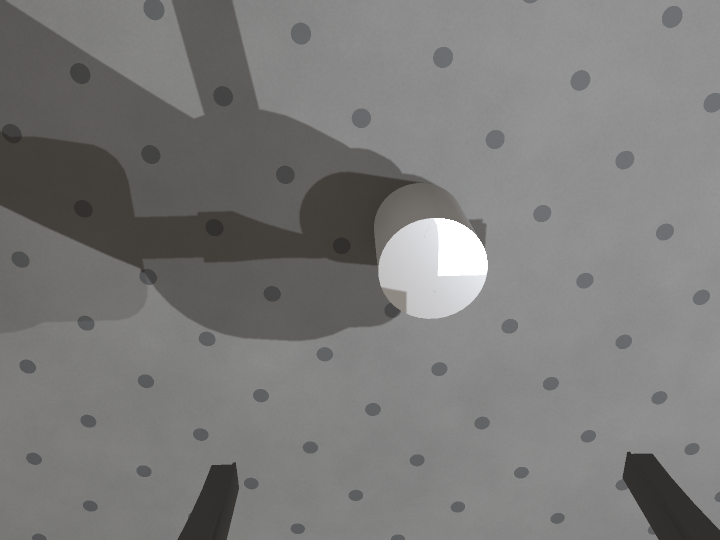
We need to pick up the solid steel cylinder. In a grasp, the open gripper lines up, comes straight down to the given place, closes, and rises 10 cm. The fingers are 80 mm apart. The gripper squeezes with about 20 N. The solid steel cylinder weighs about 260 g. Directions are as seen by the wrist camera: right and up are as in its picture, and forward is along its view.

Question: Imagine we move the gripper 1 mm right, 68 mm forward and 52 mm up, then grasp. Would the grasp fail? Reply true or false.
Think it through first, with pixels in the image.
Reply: Open fingertips: (285, 240) and (534, 234)
Their height above the table: 23 mm
Way in: clear.
The fingers overlap it by 16 mm from their tips.
Width at the pads: 32 mm
Once gripped, the pads press on it about 5° from head-on.
Weight: about 260 g
Center of mass: (425, 246), 5 mm horizontally from the middle of where it's gripped
The pads can hold that.
Answer: false
